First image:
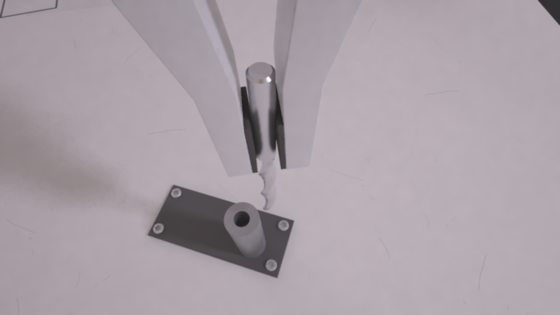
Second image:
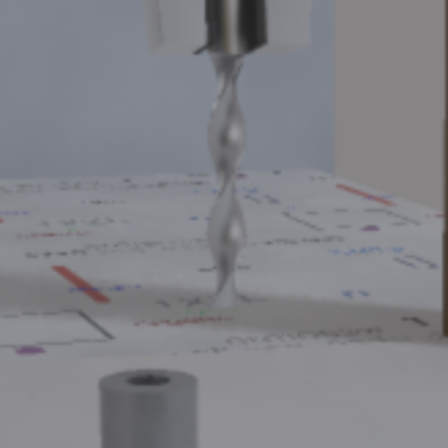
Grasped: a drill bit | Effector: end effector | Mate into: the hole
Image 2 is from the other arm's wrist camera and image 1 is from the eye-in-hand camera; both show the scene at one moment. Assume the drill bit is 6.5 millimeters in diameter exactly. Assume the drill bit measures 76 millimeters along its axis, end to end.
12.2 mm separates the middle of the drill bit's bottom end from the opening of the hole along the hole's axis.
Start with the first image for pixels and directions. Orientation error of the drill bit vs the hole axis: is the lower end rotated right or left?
Left
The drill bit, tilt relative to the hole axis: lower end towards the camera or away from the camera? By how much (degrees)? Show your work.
If it were straight, the drill bit would be seen about 19° from end-on
It's seen about 22° from end-on
Its top leans 22 - 19 = 3° away from the camera, so its lower end points towards the camera
Answer: Towards, 3°
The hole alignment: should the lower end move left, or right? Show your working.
Lower end at [269, 205], hole at [241, 219]
Gap along the axis ≈ 12.2 mm
Pushed straight in, it lands at [270, 214]
Its miss has a component of 29.1 px right
Scale that way ≈ 2.2 px/mm
Offset = 29.1 / 2.2 = 13.2 mm
Answer: Left
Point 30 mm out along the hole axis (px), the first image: [231, 195]
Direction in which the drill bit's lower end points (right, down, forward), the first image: [0.00, 0.51, 0.86]
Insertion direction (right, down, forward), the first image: [0.01, 0.47, 0.88]
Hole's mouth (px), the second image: [148, 380]
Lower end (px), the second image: [225, 305]
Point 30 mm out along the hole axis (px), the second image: [144, 204]
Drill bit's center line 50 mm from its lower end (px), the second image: [227, 6]
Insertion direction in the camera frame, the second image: [-0.03, 0.97, 0.23]
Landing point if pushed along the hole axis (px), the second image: [226, 375]
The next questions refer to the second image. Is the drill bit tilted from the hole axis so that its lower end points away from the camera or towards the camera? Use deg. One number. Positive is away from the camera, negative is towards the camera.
-3
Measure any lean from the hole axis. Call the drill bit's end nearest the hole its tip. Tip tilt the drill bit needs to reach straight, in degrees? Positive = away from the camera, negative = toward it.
+3°
